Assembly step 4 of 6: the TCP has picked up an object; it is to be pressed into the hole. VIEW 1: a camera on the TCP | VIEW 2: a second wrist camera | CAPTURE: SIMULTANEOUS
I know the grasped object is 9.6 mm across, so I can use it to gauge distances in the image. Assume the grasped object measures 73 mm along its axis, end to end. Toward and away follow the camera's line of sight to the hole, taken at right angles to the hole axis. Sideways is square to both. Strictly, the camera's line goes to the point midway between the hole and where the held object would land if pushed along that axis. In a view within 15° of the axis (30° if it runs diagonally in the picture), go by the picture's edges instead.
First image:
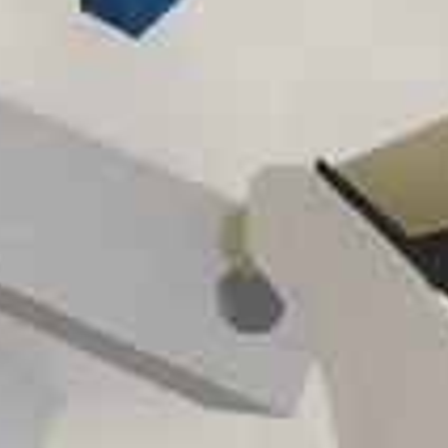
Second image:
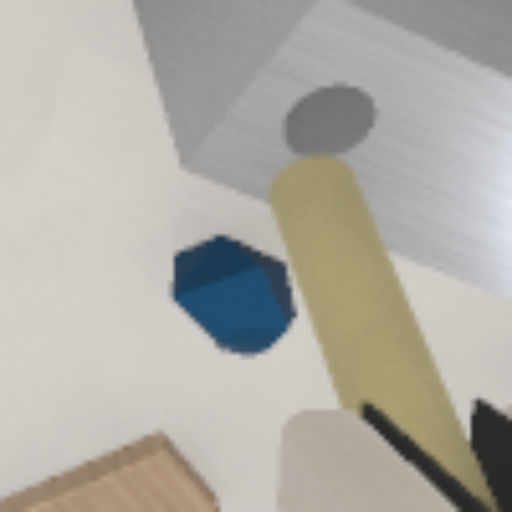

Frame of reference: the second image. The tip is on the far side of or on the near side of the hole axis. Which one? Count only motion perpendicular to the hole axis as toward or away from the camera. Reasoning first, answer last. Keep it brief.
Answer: The second image: tip at (311, 189), hole at (329, 122)
The first image: tip at (252, 239), hole at (251, 299)
Let g be the gap along the axis, d the offset away from the second image's camera, and s the offset to the right in the second image
s ≈ -4.4 mm
In the second image it looks 6.1 mm out along the axis: 0.66 g + 0.75 d + 0.02 s = 6.1
In the first image it looks -8.0 mm across the axis (down is positive): -0.95 d + 0.33 s = -8.0
Solving: g = 1.5 mm, d = 6.9 mm
=> Far side
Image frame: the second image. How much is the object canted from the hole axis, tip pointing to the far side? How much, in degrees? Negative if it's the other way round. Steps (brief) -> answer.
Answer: Tip at (311, 189)
30 mm back along its center line: (388, 388)
If it were straight, that would be at (390, 389)
The difference has a component of 1.6 px to the near side
At about 6.59 px/mm, that's 1.6 / 6.59 = 0.2 mm
Its rear end leans asin(0.2 / 30) = 0° that way
=> 0
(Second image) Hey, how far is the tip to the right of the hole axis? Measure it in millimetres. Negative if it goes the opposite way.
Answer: -4.4
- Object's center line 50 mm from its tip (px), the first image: (403, 188)
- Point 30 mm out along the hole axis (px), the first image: (327, 283)
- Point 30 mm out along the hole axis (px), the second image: (413, 317)
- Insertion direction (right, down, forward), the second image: [-0.03, -0.68, 0.73]
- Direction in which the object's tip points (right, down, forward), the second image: [-0.03, -0.68, 0.73]
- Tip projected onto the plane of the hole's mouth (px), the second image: (308, 181)
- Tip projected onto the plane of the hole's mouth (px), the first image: (249, 241)
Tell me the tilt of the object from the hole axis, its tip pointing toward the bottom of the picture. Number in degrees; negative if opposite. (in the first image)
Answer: 0
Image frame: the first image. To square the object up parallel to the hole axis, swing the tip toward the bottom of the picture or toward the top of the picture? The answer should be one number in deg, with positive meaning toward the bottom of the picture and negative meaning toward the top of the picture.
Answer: 0
